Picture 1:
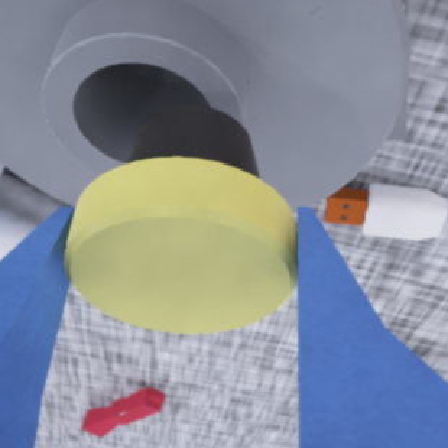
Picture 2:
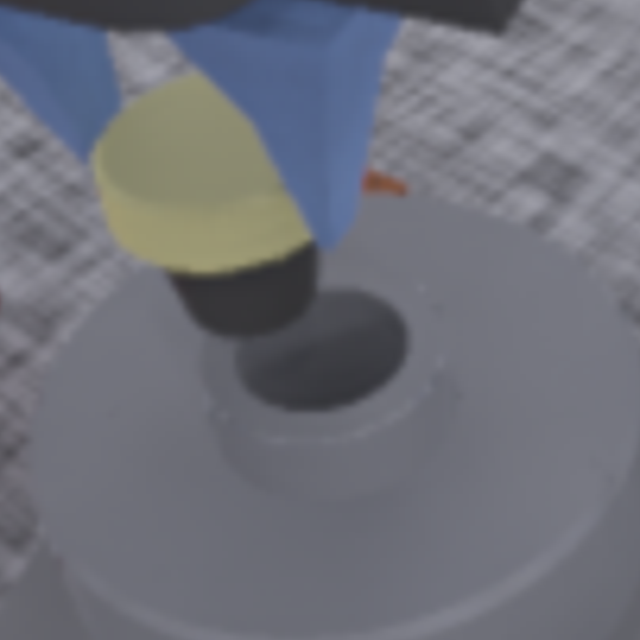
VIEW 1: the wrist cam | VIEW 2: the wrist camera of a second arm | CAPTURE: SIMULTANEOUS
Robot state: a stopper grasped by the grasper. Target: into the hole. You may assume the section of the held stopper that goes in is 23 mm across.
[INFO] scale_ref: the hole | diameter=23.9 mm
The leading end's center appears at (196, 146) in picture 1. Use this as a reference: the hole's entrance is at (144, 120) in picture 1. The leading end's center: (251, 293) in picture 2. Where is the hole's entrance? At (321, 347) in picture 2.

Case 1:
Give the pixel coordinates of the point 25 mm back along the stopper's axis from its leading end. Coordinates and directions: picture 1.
(183, 275)

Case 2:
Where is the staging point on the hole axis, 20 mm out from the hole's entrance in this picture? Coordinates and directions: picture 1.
(125, 208)

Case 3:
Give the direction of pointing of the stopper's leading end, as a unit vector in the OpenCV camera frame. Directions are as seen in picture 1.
[-0.01, -0.79, 0.61]

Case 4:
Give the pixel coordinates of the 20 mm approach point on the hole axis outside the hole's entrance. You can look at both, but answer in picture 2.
(296, 235)

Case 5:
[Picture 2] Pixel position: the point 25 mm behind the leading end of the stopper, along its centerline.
(217, 141)

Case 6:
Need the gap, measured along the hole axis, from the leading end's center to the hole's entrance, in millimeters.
7.0 mm

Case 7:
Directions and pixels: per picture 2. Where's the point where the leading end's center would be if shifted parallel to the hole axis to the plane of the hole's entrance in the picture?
(260, 330)

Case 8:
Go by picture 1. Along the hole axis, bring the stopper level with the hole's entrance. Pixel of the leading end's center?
(200, 118)

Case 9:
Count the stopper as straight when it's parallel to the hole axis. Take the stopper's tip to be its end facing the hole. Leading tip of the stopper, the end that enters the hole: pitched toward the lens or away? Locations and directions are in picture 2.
Toward the lens

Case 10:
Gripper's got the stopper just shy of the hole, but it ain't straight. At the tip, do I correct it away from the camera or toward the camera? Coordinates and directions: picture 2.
Away

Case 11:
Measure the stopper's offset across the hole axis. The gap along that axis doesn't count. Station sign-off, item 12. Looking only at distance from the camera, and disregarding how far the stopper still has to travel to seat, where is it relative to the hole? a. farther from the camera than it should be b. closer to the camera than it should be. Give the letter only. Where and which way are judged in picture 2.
a

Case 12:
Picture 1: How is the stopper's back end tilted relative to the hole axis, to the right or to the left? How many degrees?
Right, 1°

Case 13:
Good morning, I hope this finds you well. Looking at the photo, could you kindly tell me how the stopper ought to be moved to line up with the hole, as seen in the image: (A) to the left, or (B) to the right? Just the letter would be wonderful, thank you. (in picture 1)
A

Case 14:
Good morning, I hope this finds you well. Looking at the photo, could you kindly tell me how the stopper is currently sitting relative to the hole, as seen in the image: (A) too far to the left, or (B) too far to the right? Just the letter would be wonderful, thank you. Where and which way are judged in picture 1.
B
